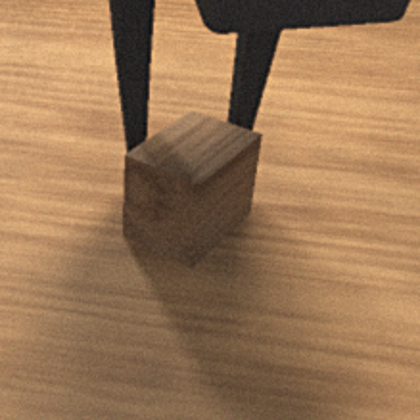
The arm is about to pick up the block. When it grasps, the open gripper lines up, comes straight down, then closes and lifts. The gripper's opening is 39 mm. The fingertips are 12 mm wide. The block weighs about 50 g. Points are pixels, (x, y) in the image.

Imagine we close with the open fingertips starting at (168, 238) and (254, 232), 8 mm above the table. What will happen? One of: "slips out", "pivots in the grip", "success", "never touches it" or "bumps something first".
bumps something first
